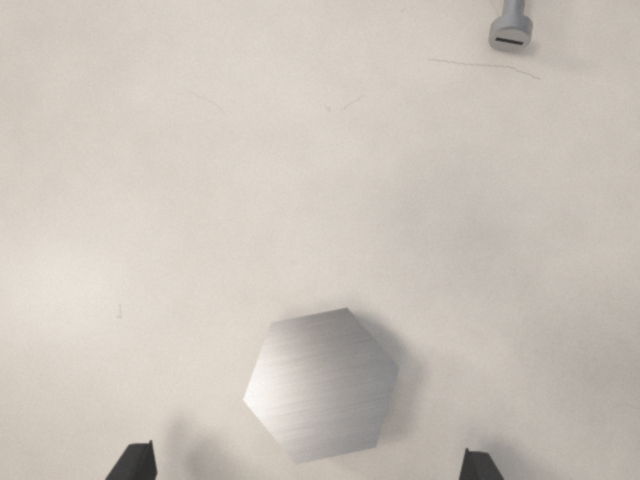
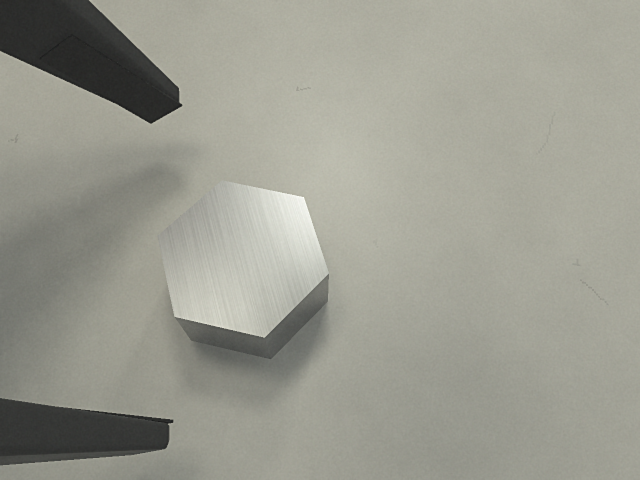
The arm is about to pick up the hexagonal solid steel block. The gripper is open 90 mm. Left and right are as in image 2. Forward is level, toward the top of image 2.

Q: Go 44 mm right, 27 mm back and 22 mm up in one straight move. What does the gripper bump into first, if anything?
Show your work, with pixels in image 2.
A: Path of the gripper's tip: (160, 252) to (323, 325)
Height above the table: 20 mm to 42 mm
Nothing is in the way.
Answer: Nothing
